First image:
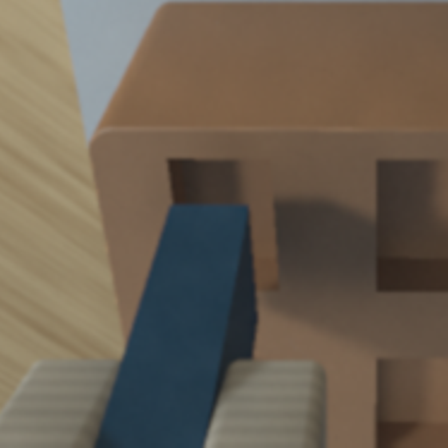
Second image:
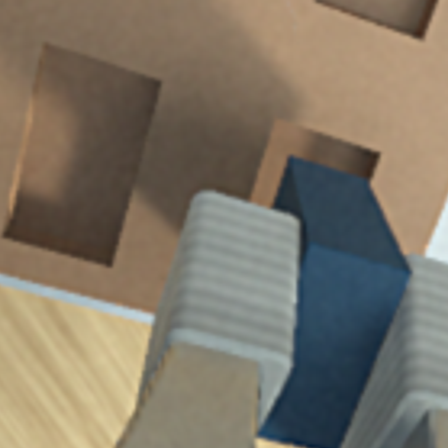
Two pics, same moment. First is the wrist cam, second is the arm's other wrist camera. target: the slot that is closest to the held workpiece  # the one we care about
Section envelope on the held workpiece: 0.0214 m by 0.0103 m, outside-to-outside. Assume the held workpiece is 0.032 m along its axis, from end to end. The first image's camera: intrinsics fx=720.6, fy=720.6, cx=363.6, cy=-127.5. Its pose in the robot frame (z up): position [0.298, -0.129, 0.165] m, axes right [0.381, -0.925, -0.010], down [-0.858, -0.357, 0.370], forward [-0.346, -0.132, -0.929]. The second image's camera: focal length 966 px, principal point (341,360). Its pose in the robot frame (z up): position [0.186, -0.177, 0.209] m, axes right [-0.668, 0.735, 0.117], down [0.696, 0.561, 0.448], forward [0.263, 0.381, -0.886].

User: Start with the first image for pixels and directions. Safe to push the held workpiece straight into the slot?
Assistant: Yes. It's lined up and straight, so push it straight in.

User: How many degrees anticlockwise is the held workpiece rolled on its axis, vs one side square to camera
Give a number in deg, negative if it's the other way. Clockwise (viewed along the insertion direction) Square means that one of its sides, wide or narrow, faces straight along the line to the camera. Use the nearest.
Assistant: +13
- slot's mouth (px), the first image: (225,227)
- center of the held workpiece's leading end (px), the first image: (216,263)
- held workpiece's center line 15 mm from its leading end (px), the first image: (191,375)
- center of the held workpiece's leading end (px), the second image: (301,245)
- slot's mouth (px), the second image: (298,226)
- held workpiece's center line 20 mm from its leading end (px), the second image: (314,308)
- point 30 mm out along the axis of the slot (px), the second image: (320,320)
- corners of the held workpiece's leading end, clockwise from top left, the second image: (288,153), (367,179), (312,330), (237,309)
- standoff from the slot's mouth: 6 mm
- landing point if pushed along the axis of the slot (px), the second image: (297,229)
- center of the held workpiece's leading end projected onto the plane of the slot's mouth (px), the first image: (225,225)

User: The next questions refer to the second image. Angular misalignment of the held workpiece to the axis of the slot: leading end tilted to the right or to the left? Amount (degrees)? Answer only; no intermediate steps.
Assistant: 0°

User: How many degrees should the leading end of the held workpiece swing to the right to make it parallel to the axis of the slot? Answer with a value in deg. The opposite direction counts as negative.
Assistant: 0

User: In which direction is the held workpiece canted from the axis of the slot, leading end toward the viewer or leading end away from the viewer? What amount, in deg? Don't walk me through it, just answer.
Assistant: 0°
